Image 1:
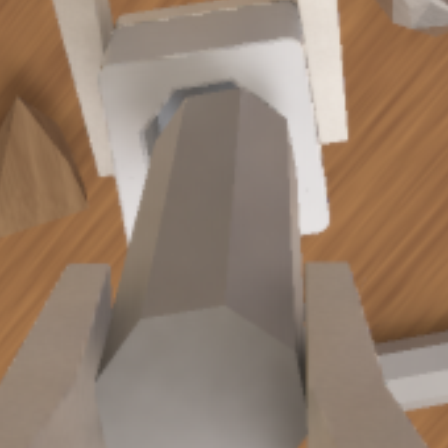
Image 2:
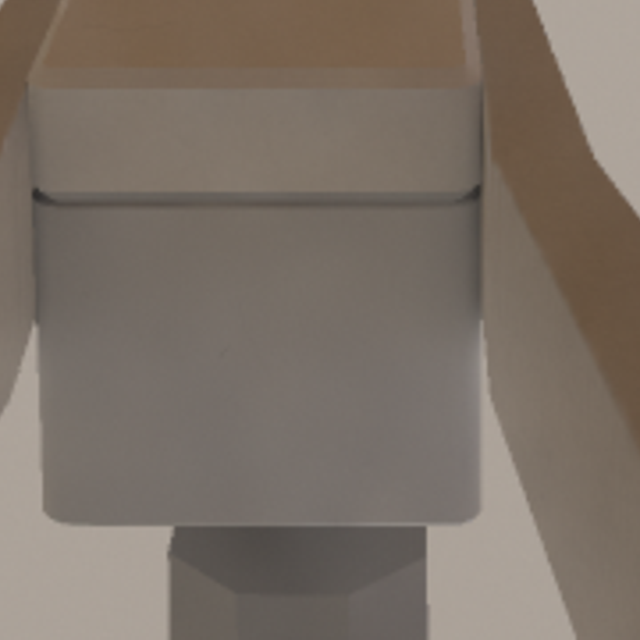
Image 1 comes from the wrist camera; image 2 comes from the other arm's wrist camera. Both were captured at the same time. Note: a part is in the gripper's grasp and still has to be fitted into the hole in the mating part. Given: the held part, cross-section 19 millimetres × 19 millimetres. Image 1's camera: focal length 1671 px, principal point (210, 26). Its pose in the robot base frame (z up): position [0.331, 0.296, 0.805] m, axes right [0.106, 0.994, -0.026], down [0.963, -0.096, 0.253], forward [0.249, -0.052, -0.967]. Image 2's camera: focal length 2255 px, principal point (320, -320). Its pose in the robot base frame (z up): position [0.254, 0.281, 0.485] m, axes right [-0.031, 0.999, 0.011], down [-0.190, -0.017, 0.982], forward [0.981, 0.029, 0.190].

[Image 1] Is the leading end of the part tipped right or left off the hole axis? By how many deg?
Right, 0.6°
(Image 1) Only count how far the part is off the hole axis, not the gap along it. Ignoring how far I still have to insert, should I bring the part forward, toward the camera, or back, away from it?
I should bring it back.
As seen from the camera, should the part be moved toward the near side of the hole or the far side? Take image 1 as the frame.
far
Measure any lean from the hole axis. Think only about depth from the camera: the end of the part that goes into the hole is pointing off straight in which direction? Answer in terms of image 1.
Away from the camera
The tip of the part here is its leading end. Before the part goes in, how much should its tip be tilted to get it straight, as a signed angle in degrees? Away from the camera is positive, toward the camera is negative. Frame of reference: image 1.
-2.5°
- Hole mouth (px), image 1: (214, 150)
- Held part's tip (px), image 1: (226, 156)
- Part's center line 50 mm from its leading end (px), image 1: (214, 277)
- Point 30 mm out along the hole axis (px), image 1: (208, 223)
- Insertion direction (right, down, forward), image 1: [0.03, -0.24, 0.97]
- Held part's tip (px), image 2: (300, 527)
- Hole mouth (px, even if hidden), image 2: (270, 417)
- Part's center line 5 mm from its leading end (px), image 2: (300, 589)
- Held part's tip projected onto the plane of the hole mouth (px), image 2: (298, 428)
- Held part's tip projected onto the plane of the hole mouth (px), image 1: (227, 138)
